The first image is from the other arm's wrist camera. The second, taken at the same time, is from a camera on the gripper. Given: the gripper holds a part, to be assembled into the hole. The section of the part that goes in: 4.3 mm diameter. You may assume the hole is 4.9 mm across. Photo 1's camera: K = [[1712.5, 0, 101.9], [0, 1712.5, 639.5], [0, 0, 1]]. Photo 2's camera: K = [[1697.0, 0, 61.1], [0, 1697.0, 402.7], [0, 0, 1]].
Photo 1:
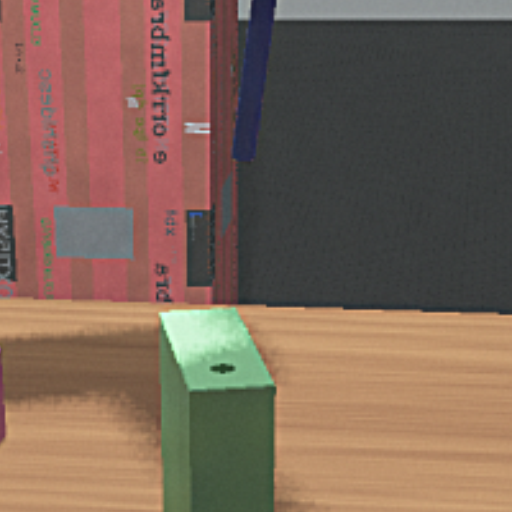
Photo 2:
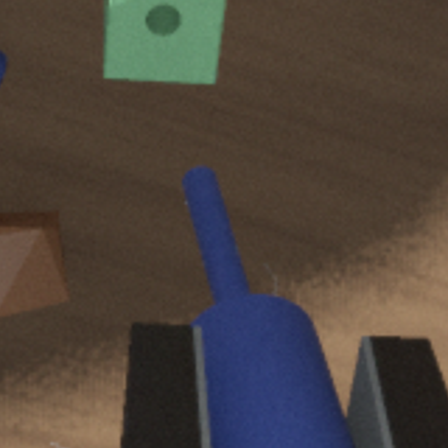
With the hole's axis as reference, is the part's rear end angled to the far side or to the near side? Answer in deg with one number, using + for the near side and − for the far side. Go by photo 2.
-1
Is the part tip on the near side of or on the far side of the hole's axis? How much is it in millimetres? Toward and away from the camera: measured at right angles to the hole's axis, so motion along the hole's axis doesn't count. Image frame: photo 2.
Far side, 0.4 mm
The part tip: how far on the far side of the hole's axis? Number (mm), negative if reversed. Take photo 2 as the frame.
0.4
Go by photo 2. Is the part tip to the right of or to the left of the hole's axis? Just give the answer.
Right
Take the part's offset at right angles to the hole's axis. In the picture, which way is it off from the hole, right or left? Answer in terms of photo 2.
right
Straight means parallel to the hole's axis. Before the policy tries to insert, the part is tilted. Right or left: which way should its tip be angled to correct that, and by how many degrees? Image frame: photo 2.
Right, 7 degrees
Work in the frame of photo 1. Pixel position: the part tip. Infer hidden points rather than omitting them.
x=242, y=159
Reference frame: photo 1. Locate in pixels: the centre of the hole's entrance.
x=222, y=368
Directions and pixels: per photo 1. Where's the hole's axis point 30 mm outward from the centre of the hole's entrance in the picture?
x=223, y=211
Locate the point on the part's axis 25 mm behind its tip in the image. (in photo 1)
x=262, y=13
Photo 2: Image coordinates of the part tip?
x=199, y=179
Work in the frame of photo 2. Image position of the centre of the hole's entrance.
x=163, y=20
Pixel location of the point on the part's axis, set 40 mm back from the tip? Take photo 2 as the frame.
x=260, y=398
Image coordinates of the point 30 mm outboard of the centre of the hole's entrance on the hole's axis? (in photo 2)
x=168, y=137
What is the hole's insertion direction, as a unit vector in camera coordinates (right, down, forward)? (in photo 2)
[0.02, -0.66, 0.75]
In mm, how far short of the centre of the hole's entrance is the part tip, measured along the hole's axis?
39.1 mm
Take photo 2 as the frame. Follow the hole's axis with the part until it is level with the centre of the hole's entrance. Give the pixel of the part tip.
x=189, y=21
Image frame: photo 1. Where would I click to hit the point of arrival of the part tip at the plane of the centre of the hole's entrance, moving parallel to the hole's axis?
x=241, y=367
